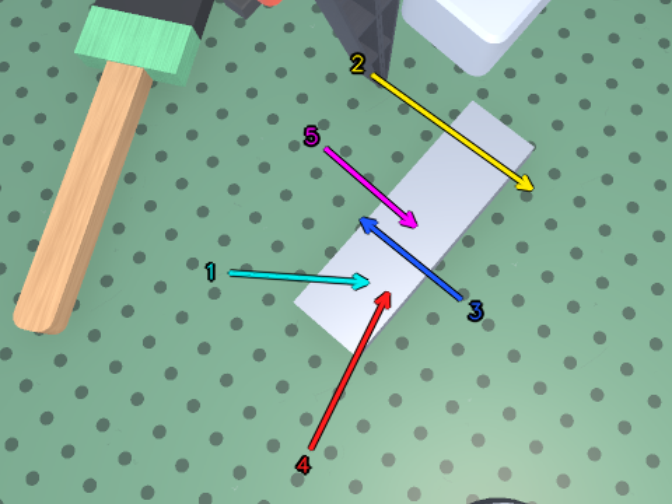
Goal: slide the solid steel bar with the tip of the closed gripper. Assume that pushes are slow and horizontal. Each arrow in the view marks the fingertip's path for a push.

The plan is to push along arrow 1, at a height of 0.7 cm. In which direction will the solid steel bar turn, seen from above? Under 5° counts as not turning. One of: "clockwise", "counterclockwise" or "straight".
counterclockwise
